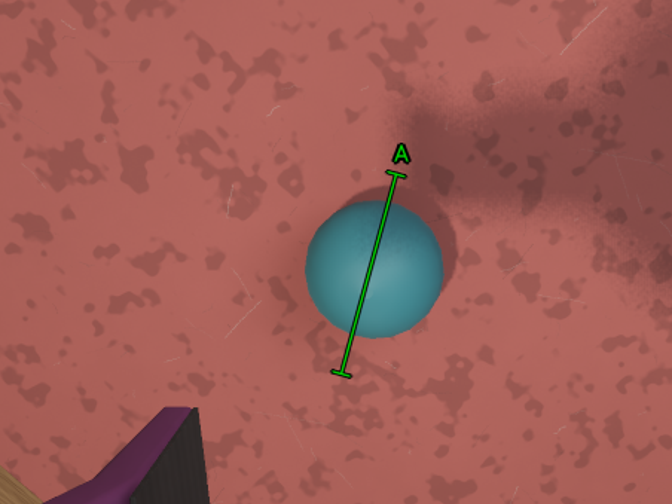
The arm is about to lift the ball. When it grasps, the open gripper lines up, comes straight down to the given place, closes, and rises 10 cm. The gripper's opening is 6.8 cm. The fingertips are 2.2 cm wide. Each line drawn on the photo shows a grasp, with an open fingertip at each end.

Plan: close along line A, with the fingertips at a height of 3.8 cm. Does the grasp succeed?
No
